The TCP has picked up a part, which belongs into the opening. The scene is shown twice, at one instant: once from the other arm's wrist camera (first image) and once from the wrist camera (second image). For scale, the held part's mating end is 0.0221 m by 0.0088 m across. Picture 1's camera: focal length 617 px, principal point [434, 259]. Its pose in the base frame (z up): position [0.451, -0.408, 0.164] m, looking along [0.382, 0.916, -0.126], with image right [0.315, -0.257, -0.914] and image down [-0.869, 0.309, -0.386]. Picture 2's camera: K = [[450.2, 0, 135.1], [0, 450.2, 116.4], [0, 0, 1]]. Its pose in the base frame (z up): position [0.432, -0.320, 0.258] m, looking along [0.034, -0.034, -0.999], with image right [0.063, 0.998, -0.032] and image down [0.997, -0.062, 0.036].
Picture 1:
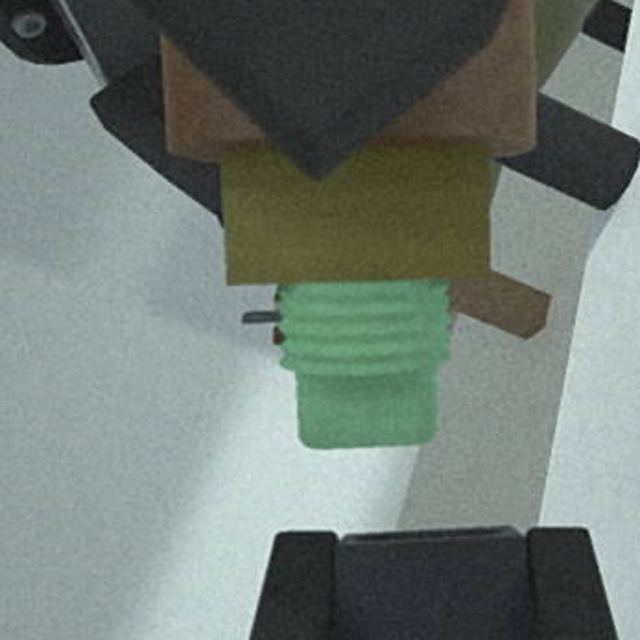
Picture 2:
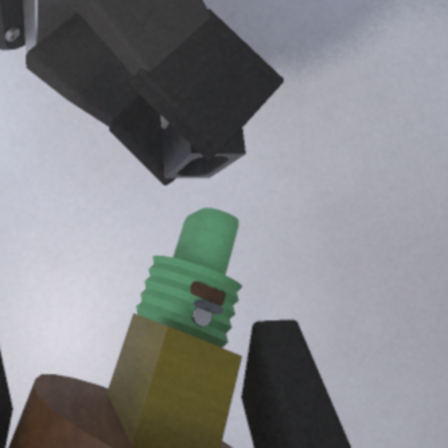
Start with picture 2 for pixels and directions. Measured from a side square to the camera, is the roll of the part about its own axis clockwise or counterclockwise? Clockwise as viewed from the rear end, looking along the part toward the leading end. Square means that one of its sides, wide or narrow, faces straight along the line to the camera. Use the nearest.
clockwise
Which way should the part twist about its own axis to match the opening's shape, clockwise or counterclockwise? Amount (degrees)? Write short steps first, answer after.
Across its leading end, its midline runs from [194, 212] to [227, 225]
Matched to the opening, that would run from [194, 212] to [227, 225]
So it's rolled about 0°
=> 0°
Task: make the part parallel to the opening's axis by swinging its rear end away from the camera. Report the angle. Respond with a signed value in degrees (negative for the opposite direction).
8
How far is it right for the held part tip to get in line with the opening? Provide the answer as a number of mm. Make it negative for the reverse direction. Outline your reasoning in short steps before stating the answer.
Leading end at [211, 218], opening at [201, 167]
Gap along the axis ≈ 14.7 mm
Pushed straight in, it lands at [205, 158]
Its miss has a component of 4.7 px right
Scale that way ≈ 3.9 px/mm
Offset = 4.7 / 3.9 = 1.2 mm
=> -1.2
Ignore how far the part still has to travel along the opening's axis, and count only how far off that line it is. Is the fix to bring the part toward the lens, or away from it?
Away from the lens, 9.0 mm.
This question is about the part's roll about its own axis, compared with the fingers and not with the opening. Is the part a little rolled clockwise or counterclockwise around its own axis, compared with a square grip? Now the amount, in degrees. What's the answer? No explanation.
clockwise, 9°
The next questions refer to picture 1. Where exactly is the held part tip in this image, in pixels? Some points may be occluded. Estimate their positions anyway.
[369, 437]
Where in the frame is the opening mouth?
[429, 534]
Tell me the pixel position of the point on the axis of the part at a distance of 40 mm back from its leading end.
[360, 182]
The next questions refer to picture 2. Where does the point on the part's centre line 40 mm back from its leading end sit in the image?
[156, 403]
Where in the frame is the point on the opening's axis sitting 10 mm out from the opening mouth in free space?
[204, 204]
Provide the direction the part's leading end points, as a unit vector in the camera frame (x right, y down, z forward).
[0.34, -0.86, 0.38]
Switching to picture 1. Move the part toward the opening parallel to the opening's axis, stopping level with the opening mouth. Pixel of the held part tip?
[370, 539]
